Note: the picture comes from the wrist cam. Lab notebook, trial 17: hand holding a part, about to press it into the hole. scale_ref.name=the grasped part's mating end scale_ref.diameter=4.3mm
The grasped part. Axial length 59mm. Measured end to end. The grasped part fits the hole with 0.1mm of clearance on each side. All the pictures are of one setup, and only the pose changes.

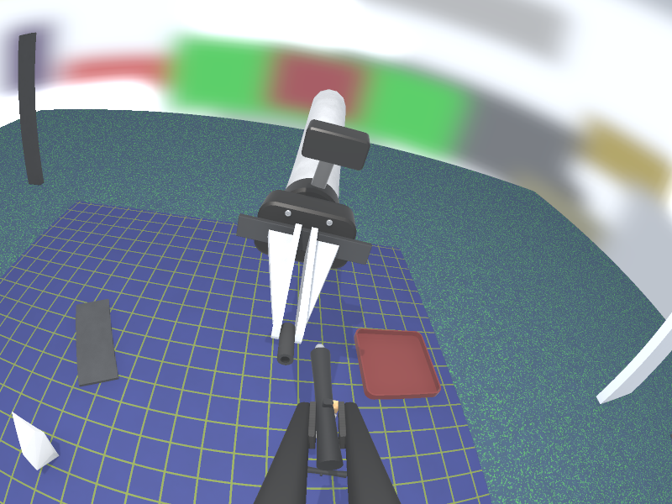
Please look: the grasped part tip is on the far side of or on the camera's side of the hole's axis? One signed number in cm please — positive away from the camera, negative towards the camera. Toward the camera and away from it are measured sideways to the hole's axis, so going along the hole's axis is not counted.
-1.03
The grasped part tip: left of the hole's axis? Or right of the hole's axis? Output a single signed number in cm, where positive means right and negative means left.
1.59
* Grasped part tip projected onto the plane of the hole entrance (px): (319, 346)

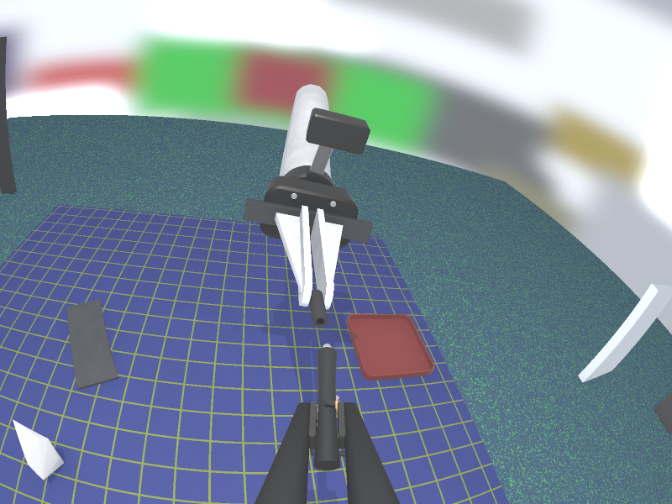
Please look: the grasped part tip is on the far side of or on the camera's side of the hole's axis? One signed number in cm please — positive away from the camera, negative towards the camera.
-0.16
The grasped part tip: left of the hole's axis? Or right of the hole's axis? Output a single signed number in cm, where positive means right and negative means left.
0.10
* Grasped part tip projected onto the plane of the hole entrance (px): (321, 319)

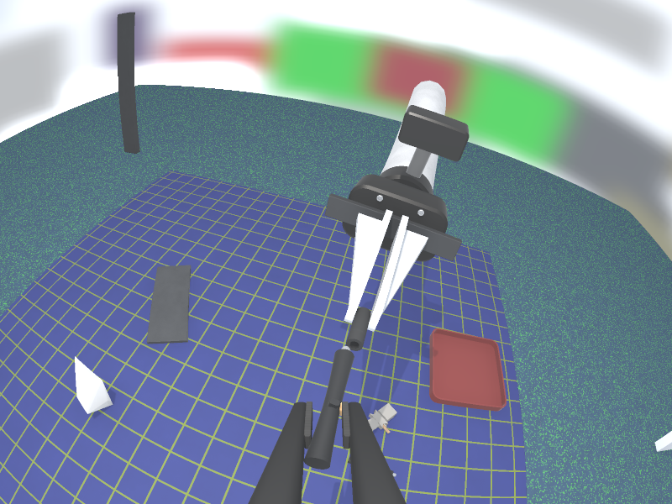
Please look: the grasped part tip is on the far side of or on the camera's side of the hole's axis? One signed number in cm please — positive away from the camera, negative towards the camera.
0.21
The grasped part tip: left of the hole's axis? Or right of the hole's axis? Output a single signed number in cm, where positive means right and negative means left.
-0.31
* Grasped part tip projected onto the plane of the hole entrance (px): (346, 346)

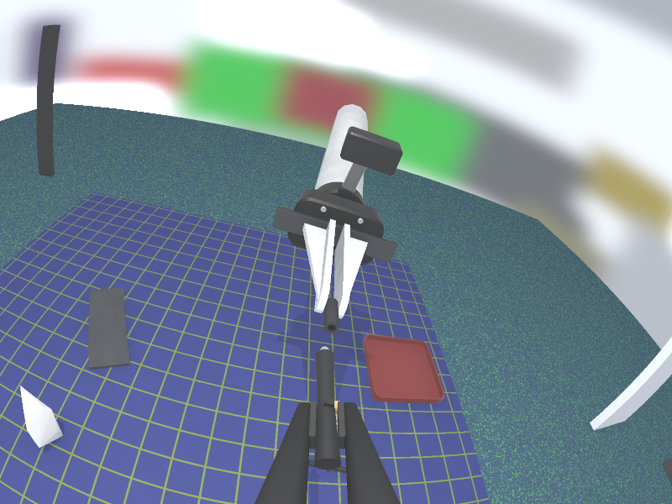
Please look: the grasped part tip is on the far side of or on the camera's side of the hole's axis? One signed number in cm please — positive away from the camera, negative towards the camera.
-0.49
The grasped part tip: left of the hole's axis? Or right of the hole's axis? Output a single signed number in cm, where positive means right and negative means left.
-0.36
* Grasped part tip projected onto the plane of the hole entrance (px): (324, 320)

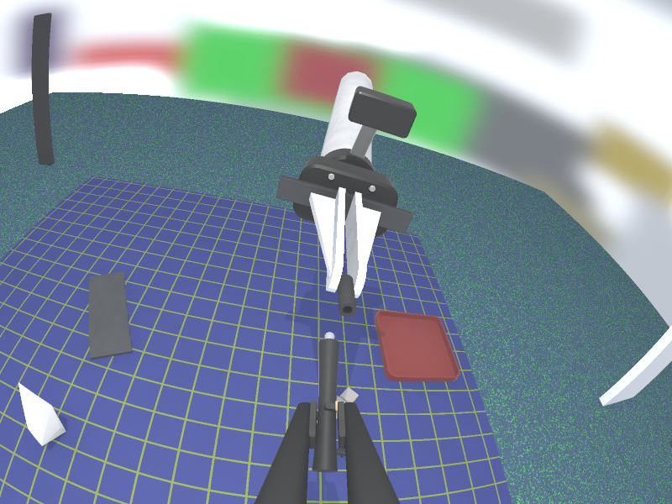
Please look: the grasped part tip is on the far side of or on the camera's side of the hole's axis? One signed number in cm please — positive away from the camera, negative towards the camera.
0.55
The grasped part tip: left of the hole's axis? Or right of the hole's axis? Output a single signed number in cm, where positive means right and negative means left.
-0.84
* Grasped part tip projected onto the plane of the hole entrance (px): (329, 319)

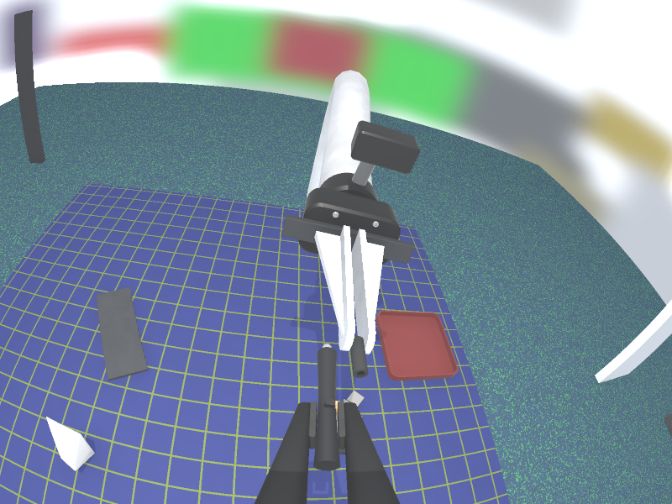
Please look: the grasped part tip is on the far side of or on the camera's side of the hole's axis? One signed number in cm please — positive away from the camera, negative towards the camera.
-2.66
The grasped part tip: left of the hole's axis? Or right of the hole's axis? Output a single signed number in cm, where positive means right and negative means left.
-1.52
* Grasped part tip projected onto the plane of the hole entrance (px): (326, 345)

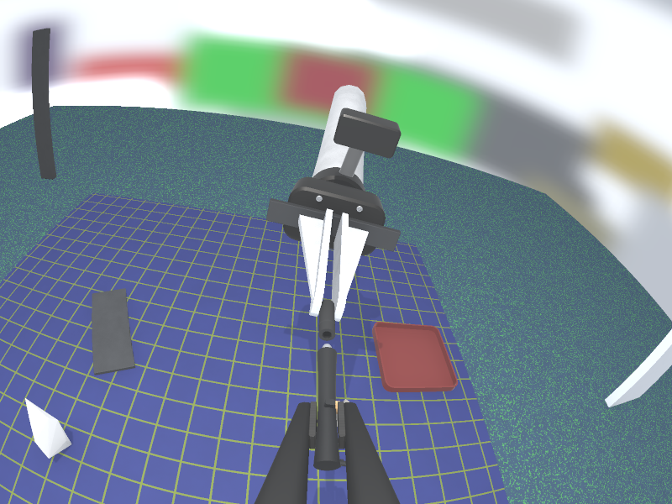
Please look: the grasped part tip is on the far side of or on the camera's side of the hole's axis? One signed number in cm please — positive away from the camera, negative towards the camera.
0.00
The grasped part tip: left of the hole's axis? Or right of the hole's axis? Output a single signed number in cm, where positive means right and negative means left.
0.00
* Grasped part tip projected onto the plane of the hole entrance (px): (327, 334)

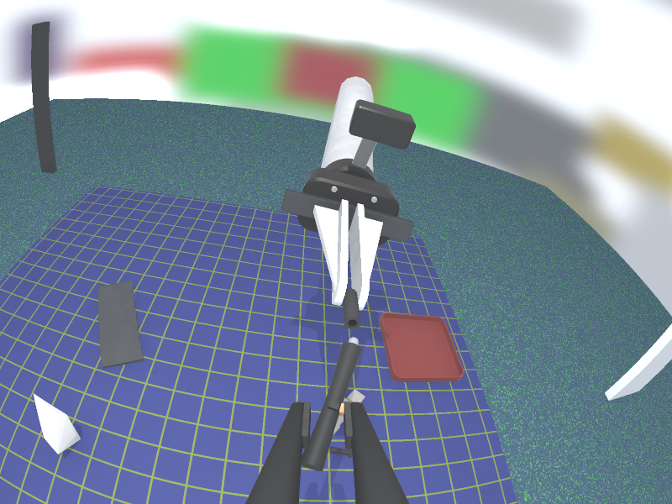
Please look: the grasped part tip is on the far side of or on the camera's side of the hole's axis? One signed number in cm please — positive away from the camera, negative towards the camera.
-0.36
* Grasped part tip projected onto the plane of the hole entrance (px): (352, 317)
